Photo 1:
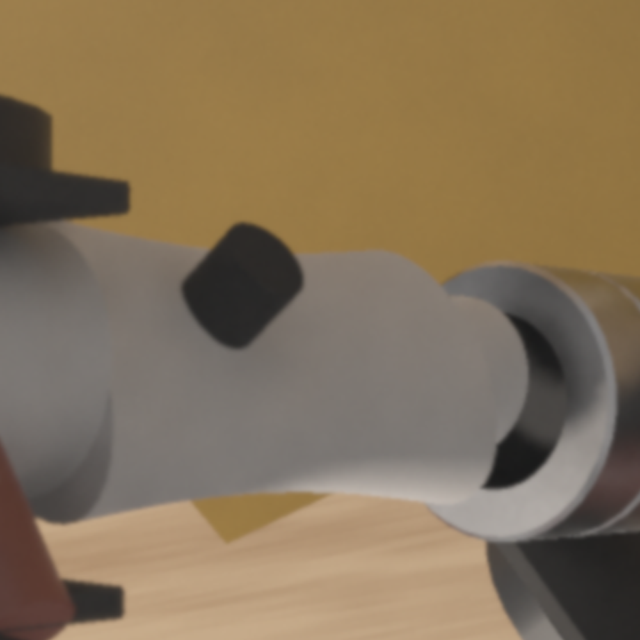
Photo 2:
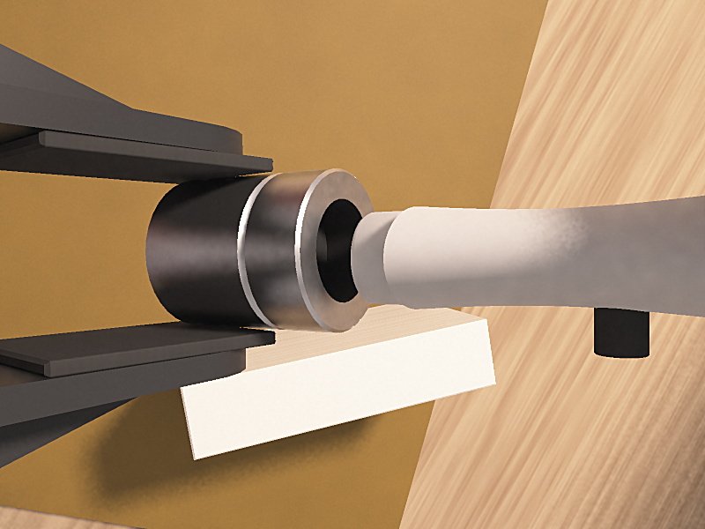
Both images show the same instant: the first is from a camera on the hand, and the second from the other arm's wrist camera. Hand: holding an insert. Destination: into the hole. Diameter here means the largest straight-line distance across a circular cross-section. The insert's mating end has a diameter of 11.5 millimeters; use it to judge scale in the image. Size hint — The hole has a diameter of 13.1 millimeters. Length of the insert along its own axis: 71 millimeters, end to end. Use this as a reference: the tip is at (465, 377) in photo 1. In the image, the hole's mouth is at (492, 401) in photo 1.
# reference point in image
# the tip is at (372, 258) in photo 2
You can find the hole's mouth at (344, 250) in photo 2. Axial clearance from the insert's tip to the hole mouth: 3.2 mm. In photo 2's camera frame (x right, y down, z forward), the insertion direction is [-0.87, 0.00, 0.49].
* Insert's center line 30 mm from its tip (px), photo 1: (155, 365)
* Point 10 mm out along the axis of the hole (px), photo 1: (405, 399)
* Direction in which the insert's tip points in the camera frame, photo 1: [0.67, 0.00, 0.74]
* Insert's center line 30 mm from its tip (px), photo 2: (630, 256)
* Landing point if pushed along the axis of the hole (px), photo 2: (349, 258)
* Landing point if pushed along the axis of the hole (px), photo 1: (492, 378)
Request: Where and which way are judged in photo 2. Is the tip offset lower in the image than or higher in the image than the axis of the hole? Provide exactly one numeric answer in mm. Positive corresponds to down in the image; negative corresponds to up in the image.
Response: 1
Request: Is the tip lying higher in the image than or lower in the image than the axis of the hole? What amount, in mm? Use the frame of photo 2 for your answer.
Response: Lower, 1 mm
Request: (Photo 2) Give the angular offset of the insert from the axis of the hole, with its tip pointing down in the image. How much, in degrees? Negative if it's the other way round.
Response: 0
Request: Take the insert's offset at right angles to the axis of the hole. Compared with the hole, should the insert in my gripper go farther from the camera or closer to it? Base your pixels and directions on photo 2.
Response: It should go closer to the camera.
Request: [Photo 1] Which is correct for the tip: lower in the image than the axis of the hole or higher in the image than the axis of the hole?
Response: Higher
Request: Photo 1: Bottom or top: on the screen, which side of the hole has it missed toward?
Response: top
